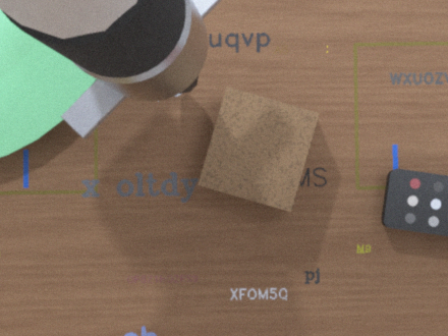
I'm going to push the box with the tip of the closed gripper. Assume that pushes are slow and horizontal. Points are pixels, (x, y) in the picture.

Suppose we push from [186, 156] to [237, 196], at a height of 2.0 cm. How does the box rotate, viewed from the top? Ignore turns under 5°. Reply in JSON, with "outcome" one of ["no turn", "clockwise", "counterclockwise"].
{"outcome": "counterclockwise"}
